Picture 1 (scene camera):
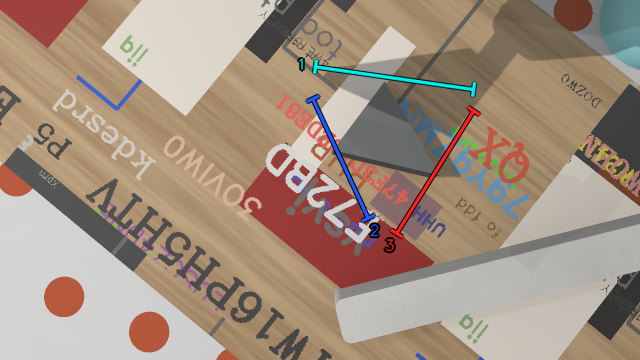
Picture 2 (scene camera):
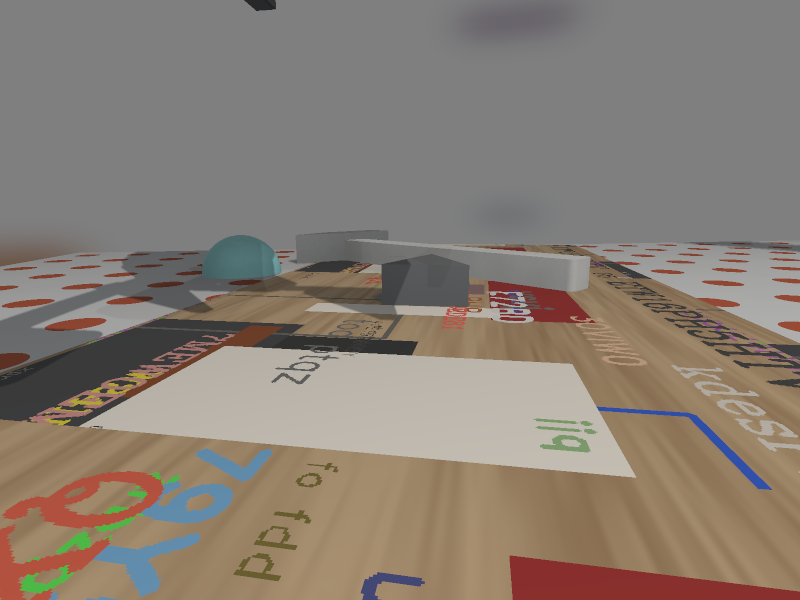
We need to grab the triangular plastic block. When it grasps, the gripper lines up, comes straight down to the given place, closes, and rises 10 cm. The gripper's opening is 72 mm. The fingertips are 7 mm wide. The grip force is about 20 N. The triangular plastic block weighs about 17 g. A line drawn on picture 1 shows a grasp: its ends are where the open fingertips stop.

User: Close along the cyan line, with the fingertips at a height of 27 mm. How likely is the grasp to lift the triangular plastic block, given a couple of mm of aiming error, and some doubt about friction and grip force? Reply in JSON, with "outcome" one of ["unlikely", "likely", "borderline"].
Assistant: {"outcome": "unlikely"}
